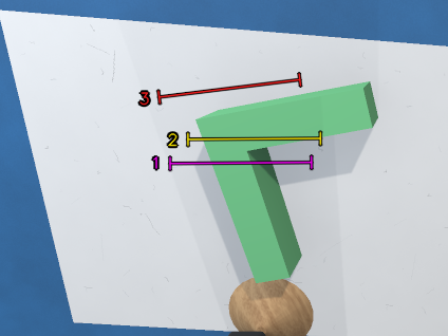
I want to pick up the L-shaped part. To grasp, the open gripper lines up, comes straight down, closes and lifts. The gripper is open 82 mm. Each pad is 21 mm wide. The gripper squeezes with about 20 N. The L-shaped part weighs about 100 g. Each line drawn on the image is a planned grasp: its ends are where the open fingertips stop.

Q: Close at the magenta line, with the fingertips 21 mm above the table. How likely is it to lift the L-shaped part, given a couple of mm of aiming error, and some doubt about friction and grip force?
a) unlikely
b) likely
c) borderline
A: b
